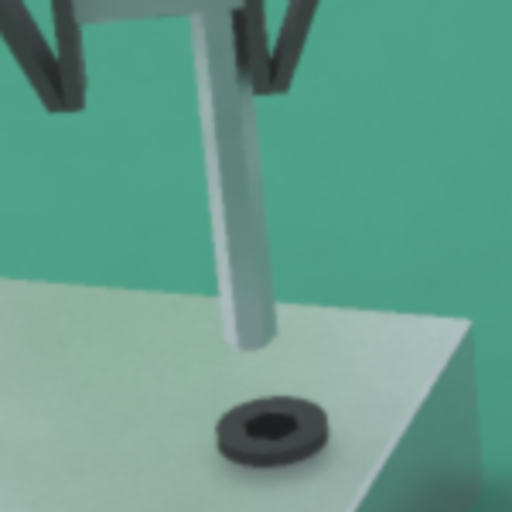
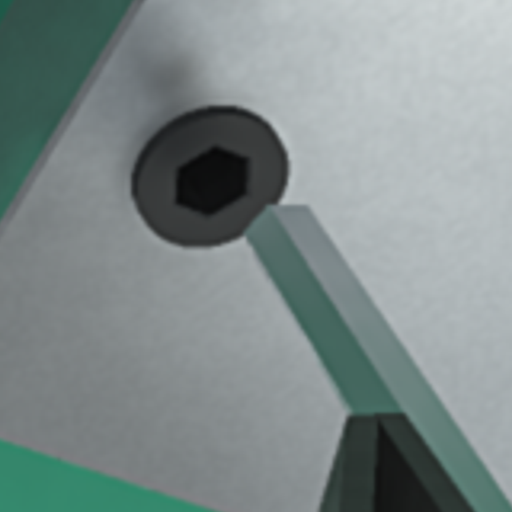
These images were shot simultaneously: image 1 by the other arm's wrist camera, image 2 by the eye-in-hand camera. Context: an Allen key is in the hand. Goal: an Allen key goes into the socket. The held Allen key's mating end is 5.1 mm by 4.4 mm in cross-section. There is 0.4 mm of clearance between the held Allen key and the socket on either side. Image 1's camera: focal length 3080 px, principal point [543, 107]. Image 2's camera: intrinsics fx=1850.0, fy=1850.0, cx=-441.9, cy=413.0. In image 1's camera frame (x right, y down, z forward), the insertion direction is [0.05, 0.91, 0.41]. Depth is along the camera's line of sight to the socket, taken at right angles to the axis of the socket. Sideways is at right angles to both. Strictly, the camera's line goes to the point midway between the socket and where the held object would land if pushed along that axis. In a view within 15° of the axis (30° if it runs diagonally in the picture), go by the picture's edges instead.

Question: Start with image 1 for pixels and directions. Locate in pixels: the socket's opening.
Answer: [271, 424]
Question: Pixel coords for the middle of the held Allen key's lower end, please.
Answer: [251, 340]
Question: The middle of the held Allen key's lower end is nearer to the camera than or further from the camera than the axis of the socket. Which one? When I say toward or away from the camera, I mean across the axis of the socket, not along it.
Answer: Nearer
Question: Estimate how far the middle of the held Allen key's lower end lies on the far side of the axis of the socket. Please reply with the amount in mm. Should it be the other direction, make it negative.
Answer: -2.0
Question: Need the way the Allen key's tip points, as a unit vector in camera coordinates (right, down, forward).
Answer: [0.05, 0.91, 0.41]
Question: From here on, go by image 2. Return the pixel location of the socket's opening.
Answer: [212, 183]
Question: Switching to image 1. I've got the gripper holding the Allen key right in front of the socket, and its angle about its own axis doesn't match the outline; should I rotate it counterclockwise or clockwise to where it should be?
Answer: Rotate it 21° clockwise.
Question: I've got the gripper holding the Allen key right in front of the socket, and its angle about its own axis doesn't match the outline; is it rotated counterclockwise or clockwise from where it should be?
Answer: It's rotated 21° counterclockwise from where it should be.
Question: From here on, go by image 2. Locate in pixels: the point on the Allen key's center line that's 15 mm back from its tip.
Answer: [357, 352]
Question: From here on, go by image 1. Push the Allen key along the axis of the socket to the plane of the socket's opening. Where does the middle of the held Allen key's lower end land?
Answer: [261, 436]
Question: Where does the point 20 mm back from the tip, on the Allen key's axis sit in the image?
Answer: [231, 150]
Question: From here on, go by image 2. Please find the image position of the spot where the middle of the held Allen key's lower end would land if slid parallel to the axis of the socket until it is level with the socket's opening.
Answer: [232, 157]
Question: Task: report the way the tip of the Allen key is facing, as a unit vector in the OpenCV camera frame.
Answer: [0.00, -0.58, 0.82]
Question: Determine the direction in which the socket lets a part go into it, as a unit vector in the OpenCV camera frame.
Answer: [0.00, -0.58, 0.82]
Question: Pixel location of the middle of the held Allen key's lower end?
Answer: [279, 230]
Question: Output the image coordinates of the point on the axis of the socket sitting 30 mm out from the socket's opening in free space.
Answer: [357, 422]
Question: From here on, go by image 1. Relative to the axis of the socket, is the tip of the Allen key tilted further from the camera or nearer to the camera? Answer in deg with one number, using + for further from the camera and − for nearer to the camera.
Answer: 0
